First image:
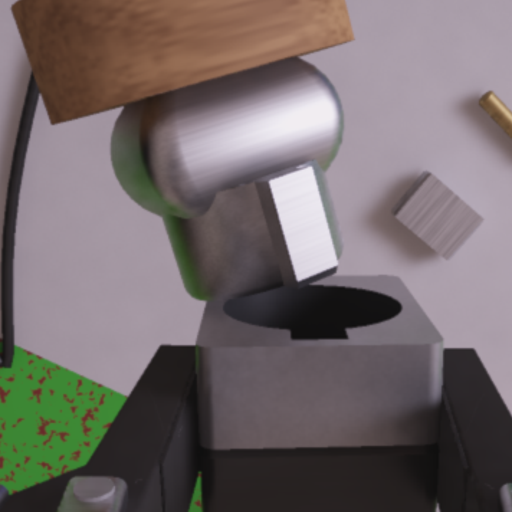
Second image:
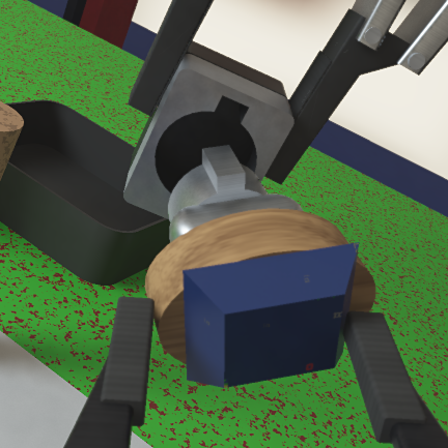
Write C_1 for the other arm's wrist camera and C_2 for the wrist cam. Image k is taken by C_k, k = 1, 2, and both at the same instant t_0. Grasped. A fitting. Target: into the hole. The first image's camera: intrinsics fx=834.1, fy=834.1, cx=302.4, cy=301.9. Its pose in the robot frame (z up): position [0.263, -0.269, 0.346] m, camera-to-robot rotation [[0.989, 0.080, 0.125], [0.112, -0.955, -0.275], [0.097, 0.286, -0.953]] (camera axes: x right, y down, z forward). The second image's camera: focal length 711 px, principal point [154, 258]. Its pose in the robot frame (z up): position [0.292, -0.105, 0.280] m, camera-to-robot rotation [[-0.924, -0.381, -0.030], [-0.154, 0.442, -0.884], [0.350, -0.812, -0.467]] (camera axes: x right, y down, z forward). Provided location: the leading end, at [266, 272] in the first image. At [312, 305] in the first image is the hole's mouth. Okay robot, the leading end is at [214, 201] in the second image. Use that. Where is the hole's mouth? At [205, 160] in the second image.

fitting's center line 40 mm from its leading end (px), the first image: [200, 48]
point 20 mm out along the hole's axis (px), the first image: [312, 187]
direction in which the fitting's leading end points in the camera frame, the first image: [0.27, 0.93, 0.26]
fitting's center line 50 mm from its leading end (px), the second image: [265, 307]
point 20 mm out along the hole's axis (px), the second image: [205, 188]
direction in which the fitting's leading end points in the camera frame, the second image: [-0.18, -0.59, 0.79]
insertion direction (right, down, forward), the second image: [0.06, -0.51, 0.86]
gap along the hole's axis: 4 mm
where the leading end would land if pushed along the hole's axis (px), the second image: [214, 196]
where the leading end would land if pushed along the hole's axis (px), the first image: [266, 292]

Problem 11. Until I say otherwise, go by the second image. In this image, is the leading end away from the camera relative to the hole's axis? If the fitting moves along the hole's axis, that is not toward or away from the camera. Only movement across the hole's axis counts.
yes

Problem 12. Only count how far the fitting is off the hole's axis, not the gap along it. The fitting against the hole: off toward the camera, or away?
away

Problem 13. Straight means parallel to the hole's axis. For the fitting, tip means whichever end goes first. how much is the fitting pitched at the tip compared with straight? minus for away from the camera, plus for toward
+6°

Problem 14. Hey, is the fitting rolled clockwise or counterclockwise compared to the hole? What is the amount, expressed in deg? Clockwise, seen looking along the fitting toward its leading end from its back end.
counterclockwise, 27 degrees
